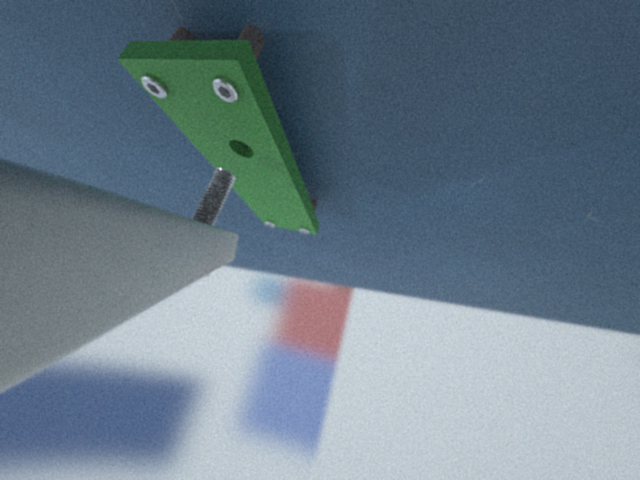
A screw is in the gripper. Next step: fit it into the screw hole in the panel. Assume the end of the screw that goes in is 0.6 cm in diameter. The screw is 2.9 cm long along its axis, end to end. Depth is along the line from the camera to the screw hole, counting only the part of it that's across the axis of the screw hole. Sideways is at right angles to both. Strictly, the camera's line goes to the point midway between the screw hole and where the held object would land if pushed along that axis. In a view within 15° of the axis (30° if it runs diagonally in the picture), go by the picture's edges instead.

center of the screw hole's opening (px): (241, 149)
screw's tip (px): (226, 173)
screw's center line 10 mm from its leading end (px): (211, 203)
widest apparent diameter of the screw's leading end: 22 px
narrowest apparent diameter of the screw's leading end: 6 px
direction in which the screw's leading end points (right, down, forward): [0.32, -0.92, 0.22]
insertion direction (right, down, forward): [0.26, -0.91, 0.31]
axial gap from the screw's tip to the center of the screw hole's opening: 8.6 mm
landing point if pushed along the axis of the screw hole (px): (237, 149)
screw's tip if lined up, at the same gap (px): (230, 173)
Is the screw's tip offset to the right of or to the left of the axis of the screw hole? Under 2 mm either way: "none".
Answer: none
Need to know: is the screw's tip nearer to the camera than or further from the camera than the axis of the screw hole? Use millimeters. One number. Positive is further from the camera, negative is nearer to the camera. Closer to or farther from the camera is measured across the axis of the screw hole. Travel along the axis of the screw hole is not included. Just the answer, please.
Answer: 1.4
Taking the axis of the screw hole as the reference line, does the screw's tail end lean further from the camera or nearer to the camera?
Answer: further
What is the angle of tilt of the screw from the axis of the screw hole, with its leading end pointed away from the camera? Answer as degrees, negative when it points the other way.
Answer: -6
